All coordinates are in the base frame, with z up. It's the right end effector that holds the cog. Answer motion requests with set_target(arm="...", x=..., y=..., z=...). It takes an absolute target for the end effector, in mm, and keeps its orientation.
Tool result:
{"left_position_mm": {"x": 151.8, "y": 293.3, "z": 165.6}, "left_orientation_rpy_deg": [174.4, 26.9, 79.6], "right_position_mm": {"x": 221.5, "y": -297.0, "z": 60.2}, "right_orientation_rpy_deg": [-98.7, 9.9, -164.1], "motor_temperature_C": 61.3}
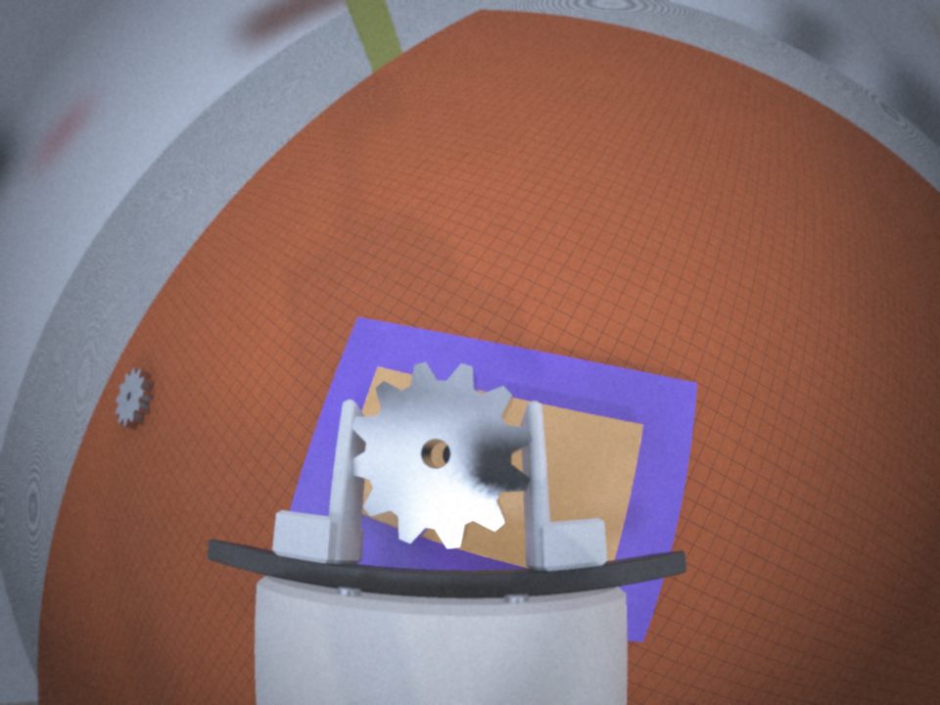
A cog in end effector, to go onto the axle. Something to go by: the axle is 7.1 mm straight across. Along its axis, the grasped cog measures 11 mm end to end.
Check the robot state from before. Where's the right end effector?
{"x": 221.5, "y": -297.0, "z": 60.2}
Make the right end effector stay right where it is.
set_target(arm="right", x=221.5, y=-297.0, z=60.2)
